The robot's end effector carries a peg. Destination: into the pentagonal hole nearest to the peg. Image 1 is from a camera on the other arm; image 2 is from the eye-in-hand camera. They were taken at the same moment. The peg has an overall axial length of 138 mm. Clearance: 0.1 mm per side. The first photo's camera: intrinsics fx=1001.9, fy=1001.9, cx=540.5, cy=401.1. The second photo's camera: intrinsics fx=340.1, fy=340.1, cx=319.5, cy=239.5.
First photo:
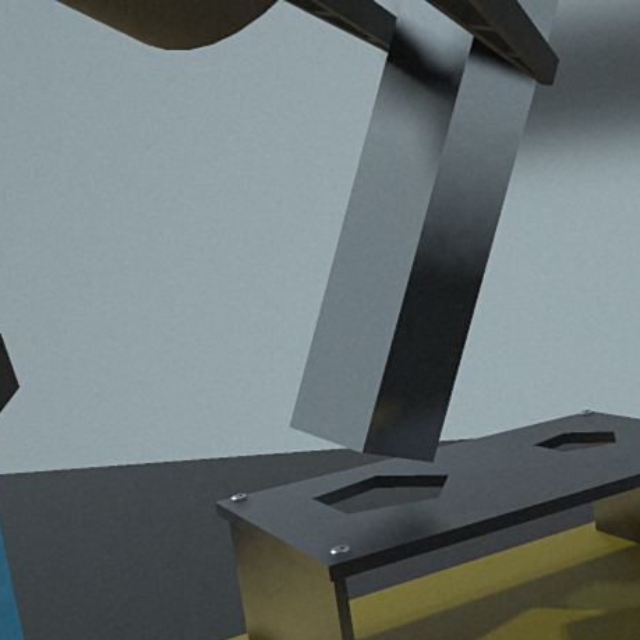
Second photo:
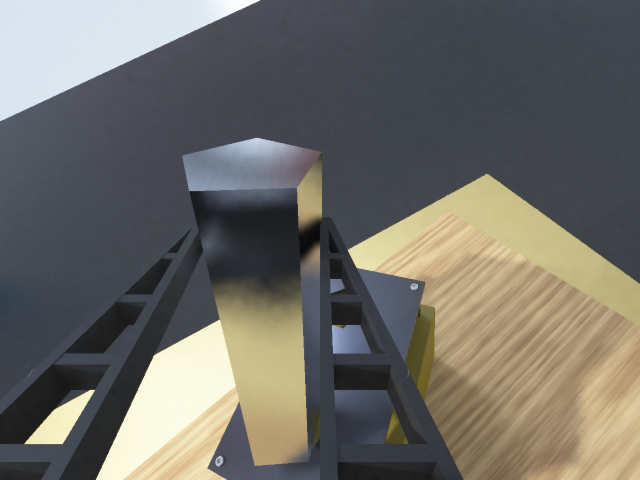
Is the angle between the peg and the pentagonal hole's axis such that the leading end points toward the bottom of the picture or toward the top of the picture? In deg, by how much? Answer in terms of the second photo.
Down, 22°

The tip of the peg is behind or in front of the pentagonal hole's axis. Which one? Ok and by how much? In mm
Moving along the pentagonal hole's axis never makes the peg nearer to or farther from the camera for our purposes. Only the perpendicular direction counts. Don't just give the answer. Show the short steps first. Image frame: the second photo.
The second photo: leading end at (282, 426), pentagonal hole at (293, 420)
The first photo: leading end at (362, 441), pentagonal hole at (384, 491)
Let g be the gap along the axis, d the offset away from the second photo's camera, and s the offset downward in the second photo
s ≈ 5.2 mm
In the second photo it looks 3.5 mm out along the axis: 0.36 g + 0.93 d - 0.03 s = 3.5
In the first photo it looks 14.4 mm out along the axis: 0.97 g + 0.23 d - 0.08 s = 14.4
Solving: g = 15.8 mm, d = -2.2 mm
Final answer: In front, 2.2 mm

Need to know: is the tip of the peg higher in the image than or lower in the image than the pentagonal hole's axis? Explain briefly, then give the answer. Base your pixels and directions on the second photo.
Leading end at (282, 426), pentagonal hole at (293, 420)
Gap along the axis ≈ 15.8 mm
Pushed straight in, it lands at (292, 431)
Its miss has a component of 10.8 px toward the bottom of the picture
Scale that way ≈ 2.1 px/mm
Offset = 10.8 / 2.1 = 5.1 mm
Final answer: Lower

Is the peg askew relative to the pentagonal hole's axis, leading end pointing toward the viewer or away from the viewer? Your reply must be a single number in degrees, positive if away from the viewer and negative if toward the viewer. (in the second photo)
5

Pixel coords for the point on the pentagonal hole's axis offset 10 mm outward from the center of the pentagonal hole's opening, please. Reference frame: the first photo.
(380, 457)

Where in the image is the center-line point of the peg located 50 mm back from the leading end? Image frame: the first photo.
(409, 266)

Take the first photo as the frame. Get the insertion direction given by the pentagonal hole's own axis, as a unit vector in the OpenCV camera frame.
[0.11, 0.98, 0.18]

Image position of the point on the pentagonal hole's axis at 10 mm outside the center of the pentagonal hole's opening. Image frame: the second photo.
(287, 416)

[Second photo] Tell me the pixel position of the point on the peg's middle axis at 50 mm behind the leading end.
(274, 364)

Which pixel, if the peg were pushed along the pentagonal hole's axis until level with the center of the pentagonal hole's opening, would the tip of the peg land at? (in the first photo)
(370, 496)

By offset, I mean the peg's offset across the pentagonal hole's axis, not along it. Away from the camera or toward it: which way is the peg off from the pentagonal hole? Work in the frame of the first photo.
toward
